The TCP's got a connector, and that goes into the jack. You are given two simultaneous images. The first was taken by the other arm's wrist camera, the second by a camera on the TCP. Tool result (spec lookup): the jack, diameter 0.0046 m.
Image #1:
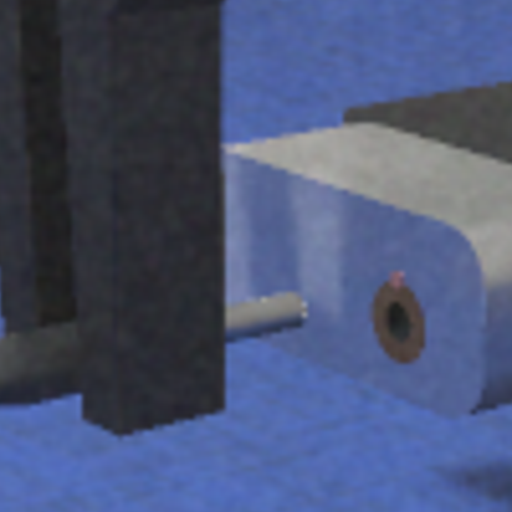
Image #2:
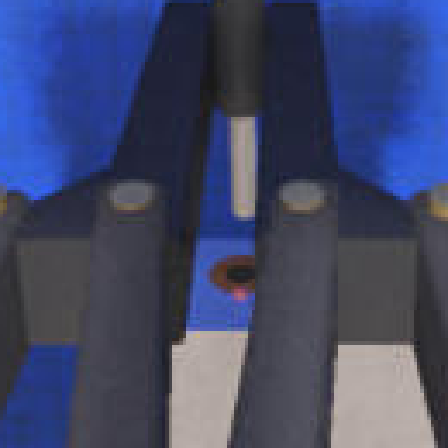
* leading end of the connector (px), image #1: [298, 309]
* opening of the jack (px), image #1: [398, 322]
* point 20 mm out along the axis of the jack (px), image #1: [260, 355]
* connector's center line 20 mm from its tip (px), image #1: [150, 341]
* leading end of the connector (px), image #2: [244, 212]
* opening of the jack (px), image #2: [240, 274]
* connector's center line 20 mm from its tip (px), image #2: [241, 92]
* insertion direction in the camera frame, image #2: [0.00, 0.89, 0.45]
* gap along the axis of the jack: 13.8 mm
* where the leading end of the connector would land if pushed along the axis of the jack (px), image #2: [246, 289]
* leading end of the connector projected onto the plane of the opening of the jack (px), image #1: [392, 287]
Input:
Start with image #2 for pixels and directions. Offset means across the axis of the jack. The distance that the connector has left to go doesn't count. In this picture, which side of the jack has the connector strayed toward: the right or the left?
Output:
It has strayed toward the right.
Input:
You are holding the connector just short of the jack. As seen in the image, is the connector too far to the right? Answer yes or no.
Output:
Yes
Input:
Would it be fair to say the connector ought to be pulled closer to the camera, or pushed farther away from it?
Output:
pushed
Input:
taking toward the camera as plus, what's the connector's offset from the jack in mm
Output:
+3.9 mm
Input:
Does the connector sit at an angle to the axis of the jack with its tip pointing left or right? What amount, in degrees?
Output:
0 degrees
